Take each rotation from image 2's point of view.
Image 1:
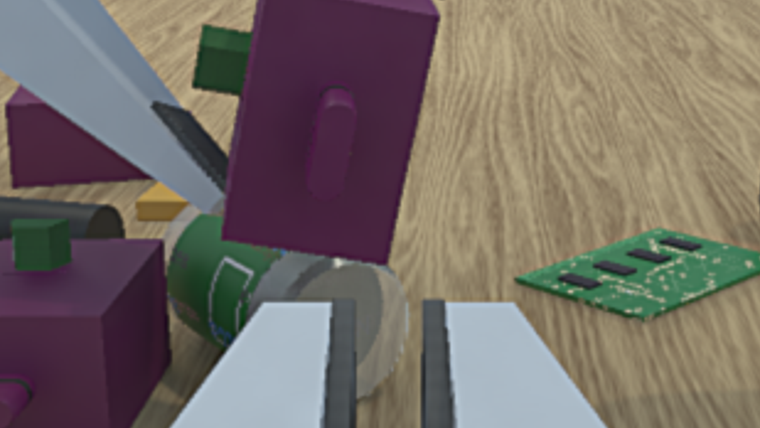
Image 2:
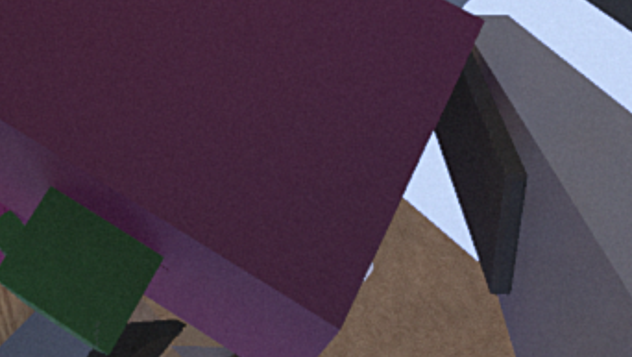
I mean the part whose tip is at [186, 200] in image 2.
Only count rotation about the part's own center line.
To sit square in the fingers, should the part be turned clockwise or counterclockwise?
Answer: Counterclockwise
